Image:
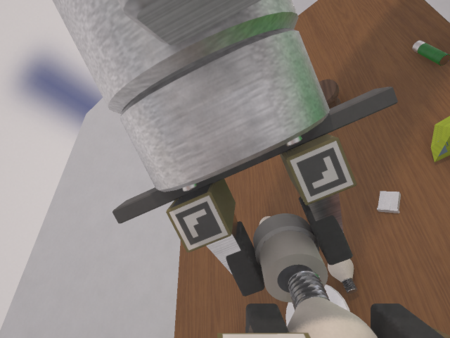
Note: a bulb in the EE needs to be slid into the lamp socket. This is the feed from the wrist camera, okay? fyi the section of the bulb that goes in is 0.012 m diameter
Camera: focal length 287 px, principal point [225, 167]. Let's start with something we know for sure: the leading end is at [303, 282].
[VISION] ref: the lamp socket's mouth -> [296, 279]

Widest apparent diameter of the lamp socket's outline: 38 px
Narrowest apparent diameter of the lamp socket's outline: 28 px
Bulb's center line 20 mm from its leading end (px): [322, 334]
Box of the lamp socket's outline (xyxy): [277, 264, 314, 293]
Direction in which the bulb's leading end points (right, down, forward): [-0.02, -0.40, 0.92]
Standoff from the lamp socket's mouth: 0.0 cm
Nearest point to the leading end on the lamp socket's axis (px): [296, 279]
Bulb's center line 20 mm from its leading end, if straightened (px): [322, 334]
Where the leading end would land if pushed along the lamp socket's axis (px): [303, 281]

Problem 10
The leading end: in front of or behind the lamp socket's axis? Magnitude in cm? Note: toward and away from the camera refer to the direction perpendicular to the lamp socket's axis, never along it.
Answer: Behind, 0.2 cm
